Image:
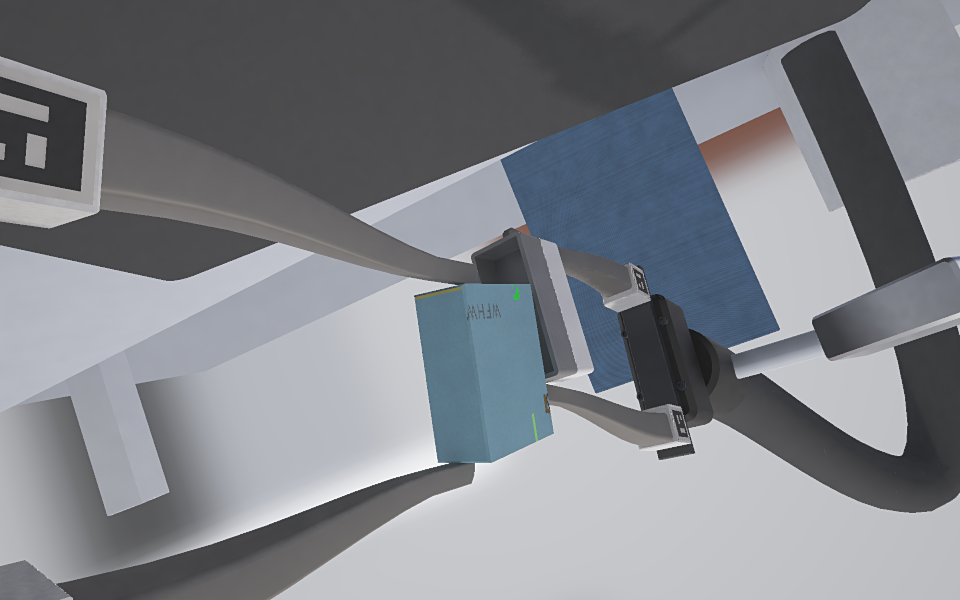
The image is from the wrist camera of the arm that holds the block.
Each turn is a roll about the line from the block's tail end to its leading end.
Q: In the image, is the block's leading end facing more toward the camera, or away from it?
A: Away

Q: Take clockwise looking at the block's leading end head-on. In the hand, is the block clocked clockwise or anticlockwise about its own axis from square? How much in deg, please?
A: 8 degrees clockwise
